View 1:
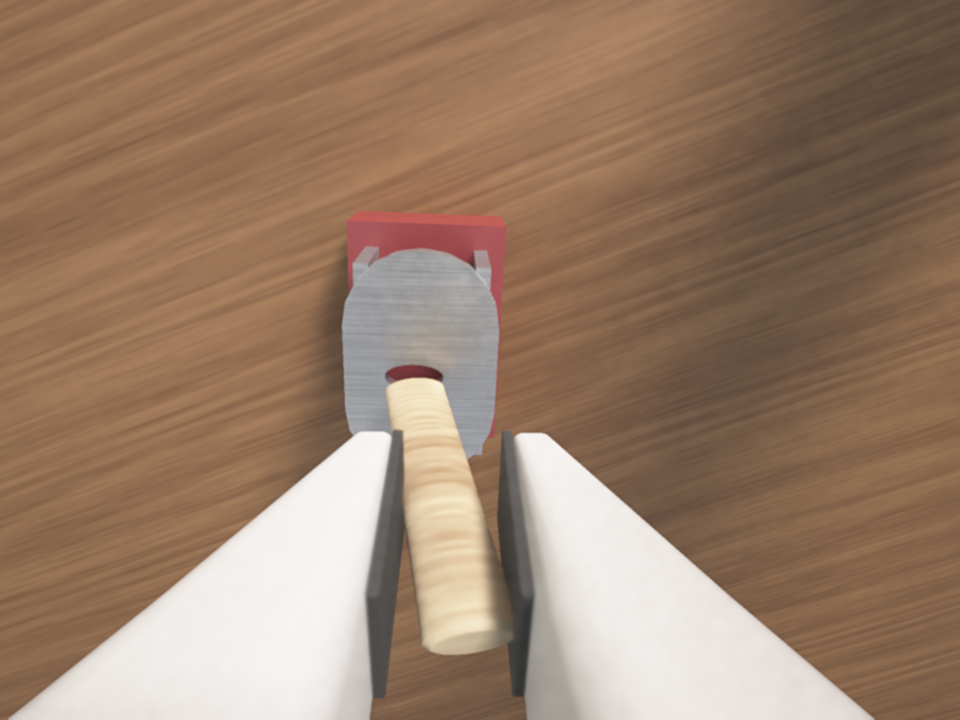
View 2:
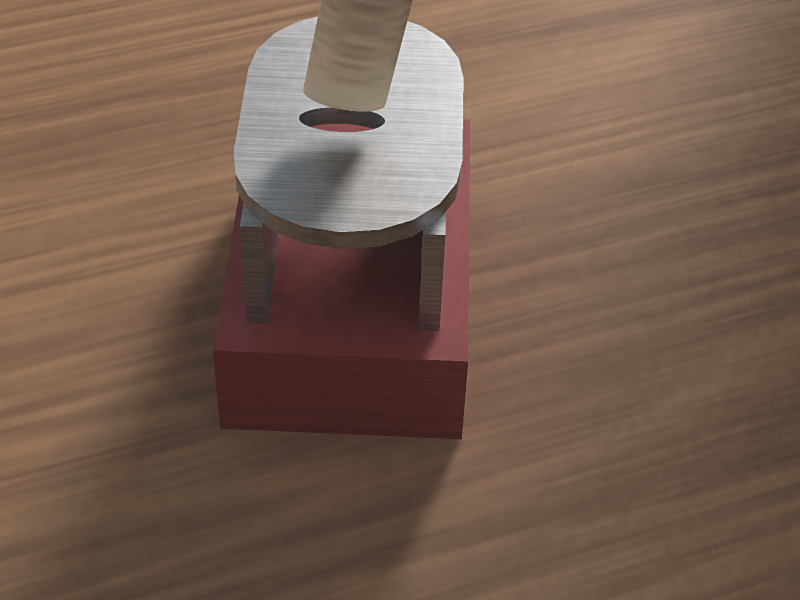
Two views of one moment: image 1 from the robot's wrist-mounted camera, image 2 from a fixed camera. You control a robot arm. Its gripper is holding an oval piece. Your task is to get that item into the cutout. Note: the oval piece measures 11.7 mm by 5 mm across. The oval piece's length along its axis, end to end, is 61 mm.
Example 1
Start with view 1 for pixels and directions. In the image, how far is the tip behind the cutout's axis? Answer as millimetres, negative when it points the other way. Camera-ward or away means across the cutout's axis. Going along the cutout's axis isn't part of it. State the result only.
0.7
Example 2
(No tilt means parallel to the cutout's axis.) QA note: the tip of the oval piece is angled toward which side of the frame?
Left
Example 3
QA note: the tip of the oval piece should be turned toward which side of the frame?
Right
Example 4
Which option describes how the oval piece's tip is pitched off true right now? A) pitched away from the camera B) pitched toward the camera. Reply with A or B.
B
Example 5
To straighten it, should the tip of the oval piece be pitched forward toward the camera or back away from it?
The tip should be pitched back away from the camera.
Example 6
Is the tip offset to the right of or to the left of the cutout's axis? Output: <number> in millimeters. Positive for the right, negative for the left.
0.4
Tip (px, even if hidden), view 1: [414, 387]
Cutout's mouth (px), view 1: [414, 377]
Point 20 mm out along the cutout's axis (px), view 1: [406, 420]
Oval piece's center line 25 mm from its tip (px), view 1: [431, 459]
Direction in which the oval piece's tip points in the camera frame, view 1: [-0.21, -0.44, 0.88]
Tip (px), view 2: [343, 101]
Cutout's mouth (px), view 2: [342, 119]
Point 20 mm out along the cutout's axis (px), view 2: [341, 0]
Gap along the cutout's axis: 3.9 mm
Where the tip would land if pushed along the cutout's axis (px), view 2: [343, 122]
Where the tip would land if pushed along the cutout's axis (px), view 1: [415, 380]
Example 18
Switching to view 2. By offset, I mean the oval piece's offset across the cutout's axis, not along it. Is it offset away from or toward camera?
Toward
